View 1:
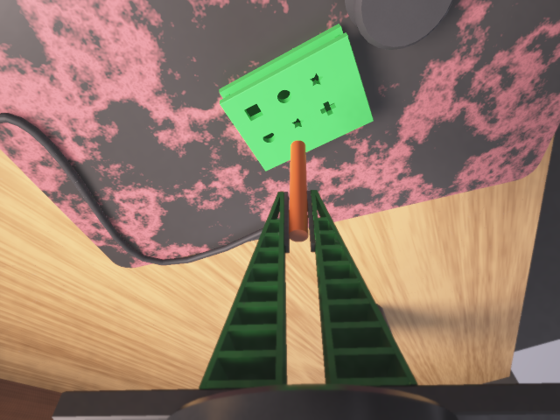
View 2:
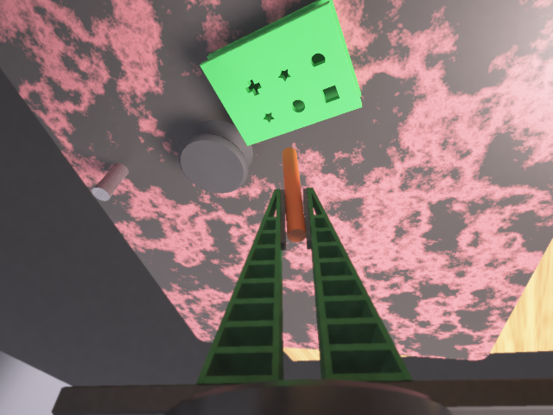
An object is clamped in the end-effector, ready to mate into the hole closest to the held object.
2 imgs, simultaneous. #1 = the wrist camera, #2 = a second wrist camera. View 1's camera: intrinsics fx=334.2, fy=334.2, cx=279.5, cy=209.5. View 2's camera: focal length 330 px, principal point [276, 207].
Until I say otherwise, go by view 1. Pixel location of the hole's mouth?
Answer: [284, 96]
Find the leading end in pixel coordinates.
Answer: [298, 146]
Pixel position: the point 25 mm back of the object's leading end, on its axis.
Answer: [298, 181]
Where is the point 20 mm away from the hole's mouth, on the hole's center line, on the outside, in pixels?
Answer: [289, 114]
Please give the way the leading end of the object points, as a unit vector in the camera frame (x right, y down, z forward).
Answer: [0.04, -0.73, 0.68]
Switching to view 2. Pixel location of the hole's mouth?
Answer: [298, 106]
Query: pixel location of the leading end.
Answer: [289, 153]
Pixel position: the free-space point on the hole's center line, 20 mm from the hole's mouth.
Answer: [294, 122]
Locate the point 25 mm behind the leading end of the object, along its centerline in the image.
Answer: [292, 185]
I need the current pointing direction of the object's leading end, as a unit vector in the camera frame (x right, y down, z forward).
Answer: [-0.02, -0.68, 0.73]
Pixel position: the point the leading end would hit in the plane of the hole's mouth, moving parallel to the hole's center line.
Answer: [299, 106]
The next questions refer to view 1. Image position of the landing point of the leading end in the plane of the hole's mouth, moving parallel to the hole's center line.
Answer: [283, 96]
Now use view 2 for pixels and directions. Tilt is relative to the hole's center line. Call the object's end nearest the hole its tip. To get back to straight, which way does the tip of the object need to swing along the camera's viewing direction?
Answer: Toward the camera
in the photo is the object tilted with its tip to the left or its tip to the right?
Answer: left
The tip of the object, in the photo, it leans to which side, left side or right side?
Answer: left
